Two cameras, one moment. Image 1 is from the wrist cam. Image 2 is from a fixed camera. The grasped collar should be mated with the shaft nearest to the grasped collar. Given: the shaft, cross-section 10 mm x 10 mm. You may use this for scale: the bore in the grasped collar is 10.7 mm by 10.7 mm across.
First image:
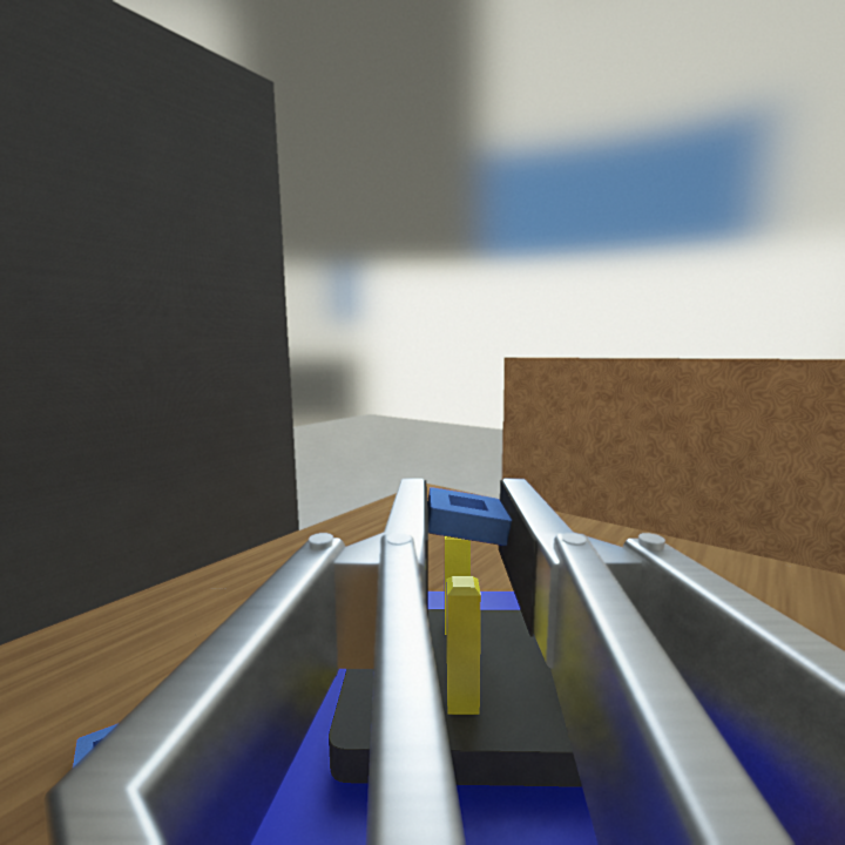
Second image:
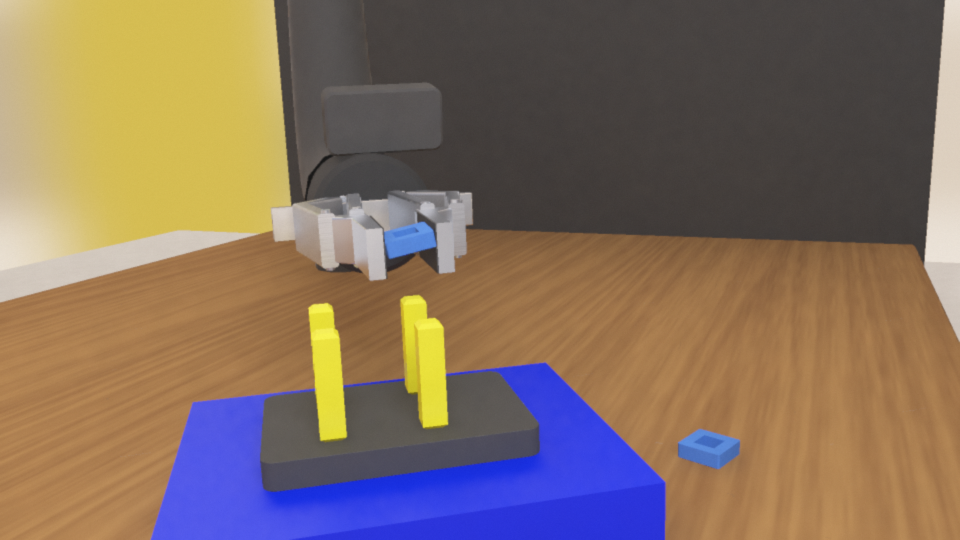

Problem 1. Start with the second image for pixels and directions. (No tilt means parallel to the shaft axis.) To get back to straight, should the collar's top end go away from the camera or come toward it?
Away

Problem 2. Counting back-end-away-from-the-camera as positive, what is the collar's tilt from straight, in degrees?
-5 degrees

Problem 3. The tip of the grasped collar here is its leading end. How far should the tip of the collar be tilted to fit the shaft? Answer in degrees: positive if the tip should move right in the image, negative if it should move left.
-10°

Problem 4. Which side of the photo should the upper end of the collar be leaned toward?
The right.

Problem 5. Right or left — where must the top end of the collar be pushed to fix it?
It must be pushed to the right.

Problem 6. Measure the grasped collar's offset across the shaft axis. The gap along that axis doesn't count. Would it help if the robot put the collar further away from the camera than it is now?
No
